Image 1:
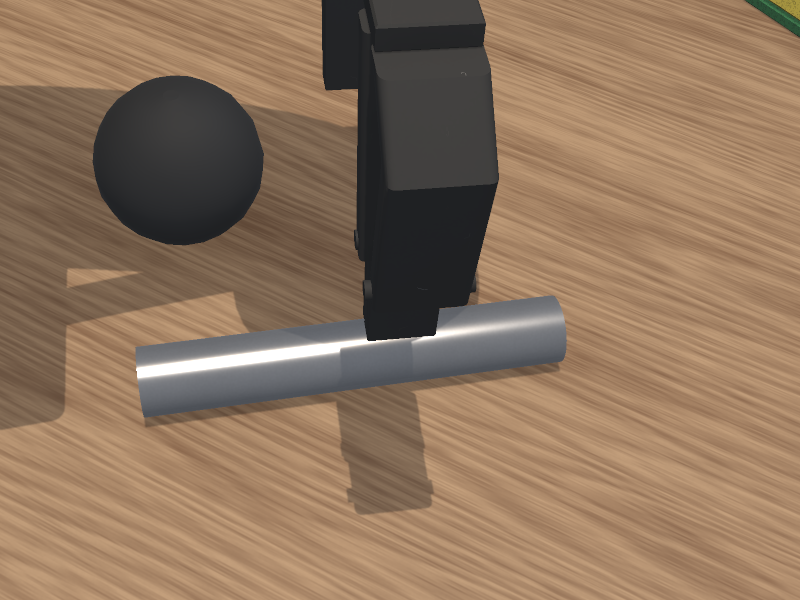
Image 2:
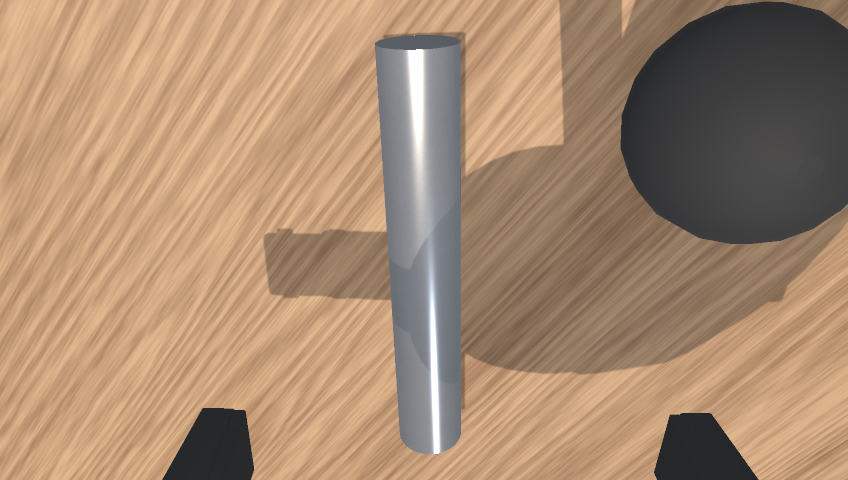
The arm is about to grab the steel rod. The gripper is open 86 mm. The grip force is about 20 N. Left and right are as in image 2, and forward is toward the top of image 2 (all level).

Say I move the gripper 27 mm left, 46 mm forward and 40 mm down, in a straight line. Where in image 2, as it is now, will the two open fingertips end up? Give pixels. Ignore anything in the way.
(149, 162) and (518, 169)

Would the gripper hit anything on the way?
No.

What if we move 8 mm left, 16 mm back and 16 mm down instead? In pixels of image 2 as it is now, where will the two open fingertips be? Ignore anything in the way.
(244, 437) and (595, 440)

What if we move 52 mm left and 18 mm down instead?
(47, 382) and (414, 386)

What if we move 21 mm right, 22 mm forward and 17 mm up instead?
(334, 414) and (842, 419)

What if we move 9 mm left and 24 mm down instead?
(239, 365) and (591, 369)

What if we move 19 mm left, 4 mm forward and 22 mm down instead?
(192, 358) and (552, 363)

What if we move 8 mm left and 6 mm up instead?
(204, 462) and (633, 466)
